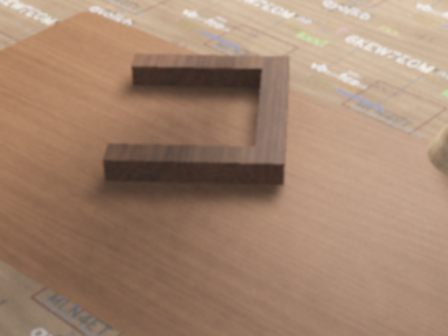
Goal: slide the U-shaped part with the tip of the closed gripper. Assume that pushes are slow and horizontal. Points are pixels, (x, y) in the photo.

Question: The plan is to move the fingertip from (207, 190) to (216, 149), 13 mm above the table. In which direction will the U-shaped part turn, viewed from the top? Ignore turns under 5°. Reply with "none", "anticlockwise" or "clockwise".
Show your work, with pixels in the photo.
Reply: In the photo, it goes mostly up.
The center of mass is at (225, 114).
The push's line passes through the center of mass.
Pushing up, through the center of mass, slides it with almost no turn.
Answer: none
